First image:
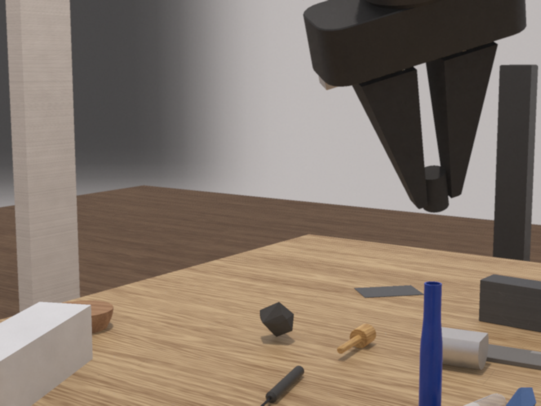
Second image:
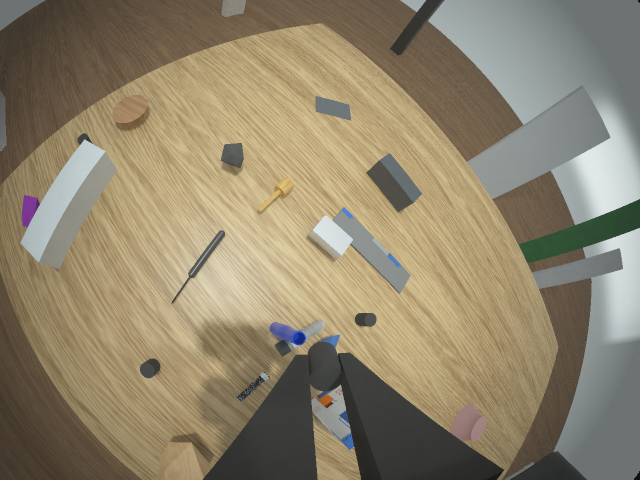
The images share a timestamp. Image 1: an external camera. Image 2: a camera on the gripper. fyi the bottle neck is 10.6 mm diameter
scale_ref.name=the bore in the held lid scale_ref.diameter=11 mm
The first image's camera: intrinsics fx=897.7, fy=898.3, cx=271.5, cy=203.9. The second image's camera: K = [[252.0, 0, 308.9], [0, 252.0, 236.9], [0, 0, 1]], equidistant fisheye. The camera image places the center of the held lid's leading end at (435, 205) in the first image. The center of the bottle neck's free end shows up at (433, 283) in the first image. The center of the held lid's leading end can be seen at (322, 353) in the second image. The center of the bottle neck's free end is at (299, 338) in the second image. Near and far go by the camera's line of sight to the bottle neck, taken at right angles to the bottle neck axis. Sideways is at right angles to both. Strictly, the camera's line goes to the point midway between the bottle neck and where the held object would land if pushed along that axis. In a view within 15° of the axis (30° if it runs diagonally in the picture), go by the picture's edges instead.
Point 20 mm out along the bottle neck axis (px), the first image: (433, 250)
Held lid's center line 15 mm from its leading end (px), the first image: (433, 184)
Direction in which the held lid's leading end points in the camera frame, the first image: [0.19, 0.83, 0.53]
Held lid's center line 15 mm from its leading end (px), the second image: (324, 369)
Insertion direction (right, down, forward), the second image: [-0.31, 0.26, 0.91]
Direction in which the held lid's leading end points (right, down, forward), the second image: [-0.04, -0.08, 1.00]
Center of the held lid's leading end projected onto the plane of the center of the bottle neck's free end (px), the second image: (297, 342)
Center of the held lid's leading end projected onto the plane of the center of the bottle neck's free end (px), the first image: (433, 284)
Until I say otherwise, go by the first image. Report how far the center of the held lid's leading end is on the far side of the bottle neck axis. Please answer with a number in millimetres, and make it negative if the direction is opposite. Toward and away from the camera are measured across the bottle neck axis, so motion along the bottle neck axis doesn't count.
-3
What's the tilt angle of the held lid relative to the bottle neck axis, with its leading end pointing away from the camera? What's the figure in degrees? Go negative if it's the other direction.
25
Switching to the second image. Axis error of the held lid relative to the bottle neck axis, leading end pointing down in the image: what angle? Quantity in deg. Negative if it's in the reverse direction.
-26
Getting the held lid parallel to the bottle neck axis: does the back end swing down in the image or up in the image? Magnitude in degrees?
26 degrees up
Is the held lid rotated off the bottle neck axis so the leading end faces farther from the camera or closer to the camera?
Farther
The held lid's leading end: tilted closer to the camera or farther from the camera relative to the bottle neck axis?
Farther
